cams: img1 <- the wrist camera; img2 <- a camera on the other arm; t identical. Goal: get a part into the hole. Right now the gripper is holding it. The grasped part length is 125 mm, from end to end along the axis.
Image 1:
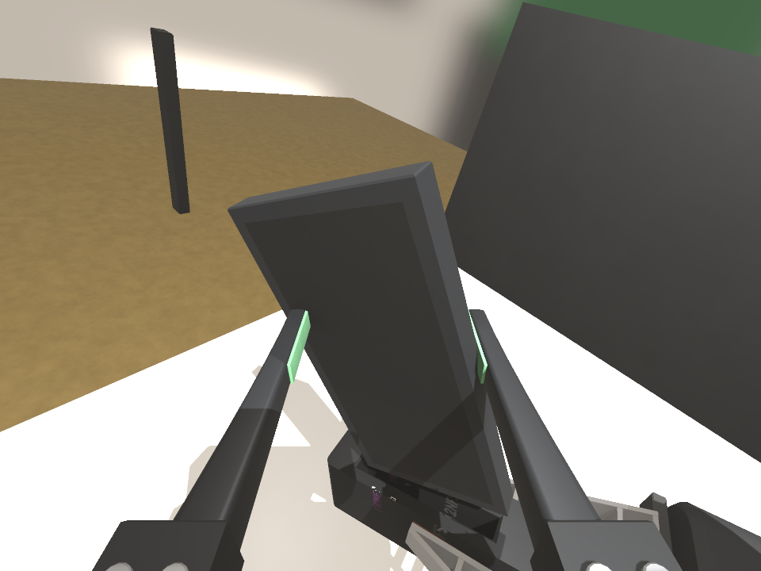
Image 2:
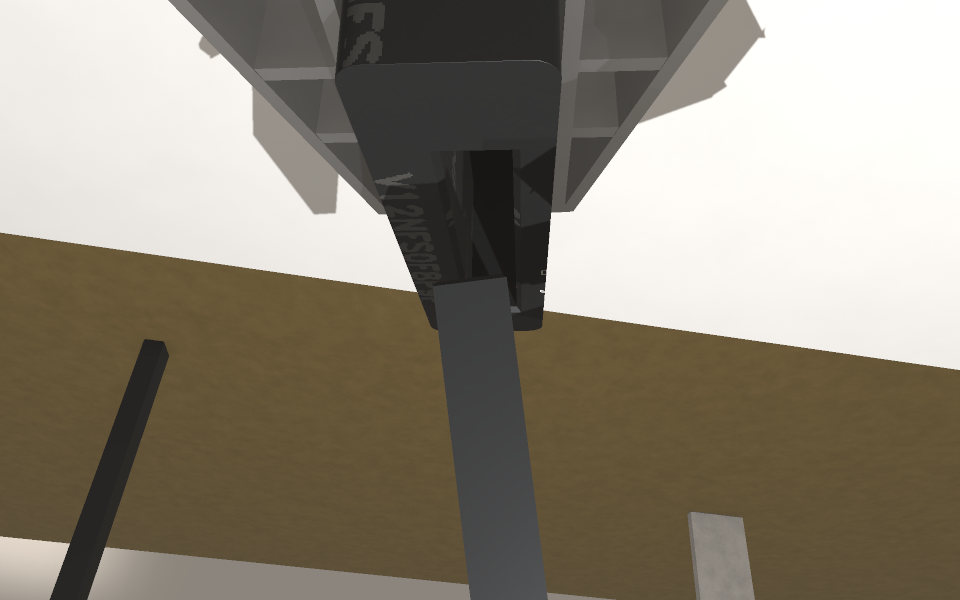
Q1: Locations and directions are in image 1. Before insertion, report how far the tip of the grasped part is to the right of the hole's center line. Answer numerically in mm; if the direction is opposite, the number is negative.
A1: 3.7
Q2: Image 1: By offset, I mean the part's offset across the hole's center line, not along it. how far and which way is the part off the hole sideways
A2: 3.7 mm right
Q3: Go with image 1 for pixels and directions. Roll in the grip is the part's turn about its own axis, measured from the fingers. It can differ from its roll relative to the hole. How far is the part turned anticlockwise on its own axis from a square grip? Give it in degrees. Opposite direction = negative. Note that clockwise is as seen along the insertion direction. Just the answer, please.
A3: -29
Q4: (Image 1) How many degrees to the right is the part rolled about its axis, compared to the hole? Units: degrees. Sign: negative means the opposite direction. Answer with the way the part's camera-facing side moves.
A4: 0
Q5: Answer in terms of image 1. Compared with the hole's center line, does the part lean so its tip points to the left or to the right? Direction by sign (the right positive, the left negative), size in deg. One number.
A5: 17
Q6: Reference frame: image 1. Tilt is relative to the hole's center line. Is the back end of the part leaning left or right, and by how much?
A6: Left, 17°
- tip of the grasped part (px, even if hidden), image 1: [434, 478]
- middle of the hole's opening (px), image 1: [424, 489]
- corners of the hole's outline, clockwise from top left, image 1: [367, 448], [500, 516], [494, 539], [356, 465]
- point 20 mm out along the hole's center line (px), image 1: [426, 461]
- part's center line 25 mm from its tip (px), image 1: [418, 441]
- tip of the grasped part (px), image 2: [478, 295]
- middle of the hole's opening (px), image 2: [486, 251]
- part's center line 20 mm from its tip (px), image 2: [493, 421]
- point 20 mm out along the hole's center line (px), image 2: [485, 368]
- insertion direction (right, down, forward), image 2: [0.02, -0.94, 0.34]
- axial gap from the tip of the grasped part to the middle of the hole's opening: 9.0 mm
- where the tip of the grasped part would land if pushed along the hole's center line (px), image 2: [478, 243]
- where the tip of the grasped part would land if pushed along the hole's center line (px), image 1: [432, 491]
